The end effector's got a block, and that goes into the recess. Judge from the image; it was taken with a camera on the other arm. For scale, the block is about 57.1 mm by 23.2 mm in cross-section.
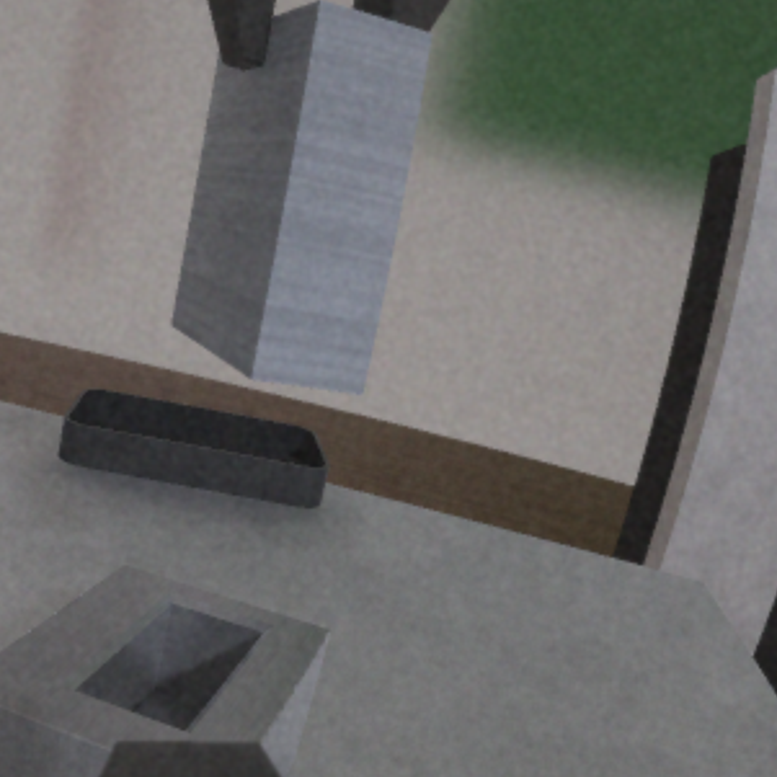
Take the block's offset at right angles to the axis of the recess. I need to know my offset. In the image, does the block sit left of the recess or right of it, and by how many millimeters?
Right of it, 4 mm
